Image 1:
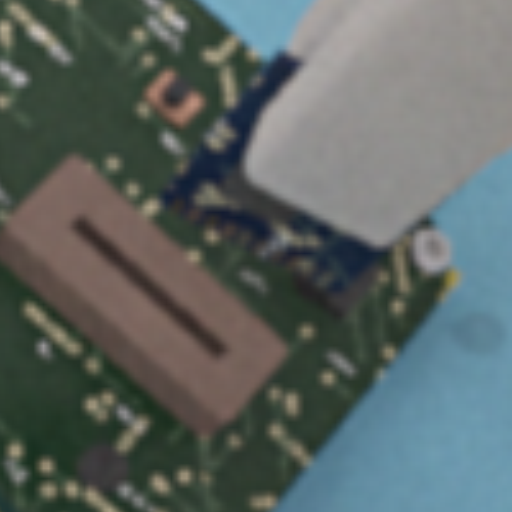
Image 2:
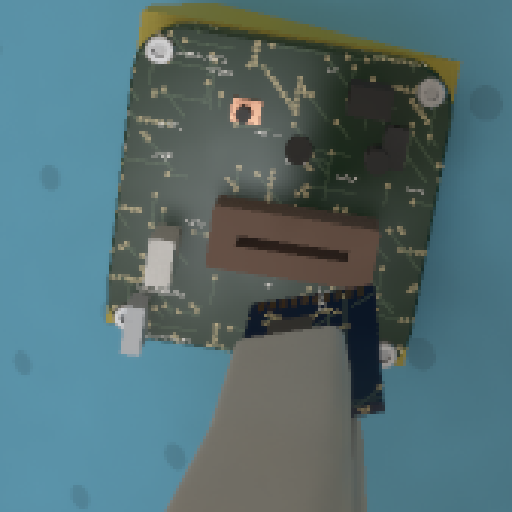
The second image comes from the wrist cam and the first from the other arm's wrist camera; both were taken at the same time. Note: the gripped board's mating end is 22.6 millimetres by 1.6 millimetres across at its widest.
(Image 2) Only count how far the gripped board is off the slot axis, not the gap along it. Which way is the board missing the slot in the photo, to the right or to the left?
It's missing it to the right.

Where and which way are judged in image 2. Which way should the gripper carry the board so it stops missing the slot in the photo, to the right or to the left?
It should carry it to the left.

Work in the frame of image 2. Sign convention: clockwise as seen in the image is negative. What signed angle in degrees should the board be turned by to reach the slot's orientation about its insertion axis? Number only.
-19

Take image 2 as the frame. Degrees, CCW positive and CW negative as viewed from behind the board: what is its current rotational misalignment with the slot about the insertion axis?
19°
